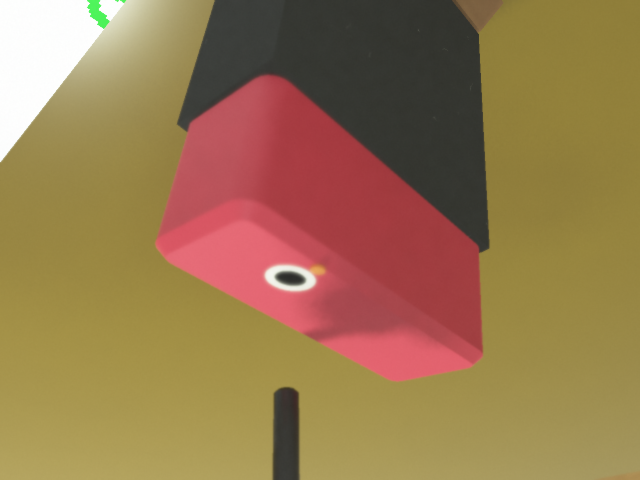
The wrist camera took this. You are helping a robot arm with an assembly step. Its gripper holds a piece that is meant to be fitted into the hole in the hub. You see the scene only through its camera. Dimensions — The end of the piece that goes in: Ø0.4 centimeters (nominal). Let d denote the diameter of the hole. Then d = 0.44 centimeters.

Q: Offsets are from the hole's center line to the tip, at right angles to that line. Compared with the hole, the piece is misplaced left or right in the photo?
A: Right

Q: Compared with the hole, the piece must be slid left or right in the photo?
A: Left

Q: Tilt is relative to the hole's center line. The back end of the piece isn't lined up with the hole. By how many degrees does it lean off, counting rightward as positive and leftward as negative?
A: +7°

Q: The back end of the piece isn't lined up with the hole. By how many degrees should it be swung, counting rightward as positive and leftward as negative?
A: -7°

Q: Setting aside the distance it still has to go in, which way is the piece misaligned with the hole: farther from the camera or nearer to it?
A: Farther

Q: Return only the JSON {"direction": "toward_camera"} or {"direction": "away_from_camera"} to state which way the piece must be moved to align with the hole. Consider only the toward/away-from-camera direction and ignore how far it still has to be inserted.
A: {"direction": "toward_camera"}
